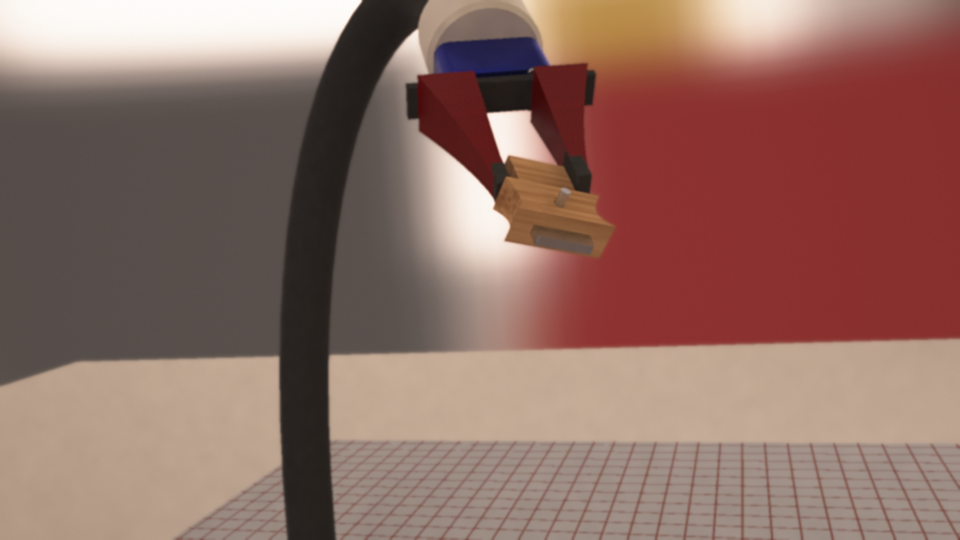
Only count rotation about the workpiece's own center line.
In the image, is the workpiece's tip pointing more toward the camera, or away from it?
toward
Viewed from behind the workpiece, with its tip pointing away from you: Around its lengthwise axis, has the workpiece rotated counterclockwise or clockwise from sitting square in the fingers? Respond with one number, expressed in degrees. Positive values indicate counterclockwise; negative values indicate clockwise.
19
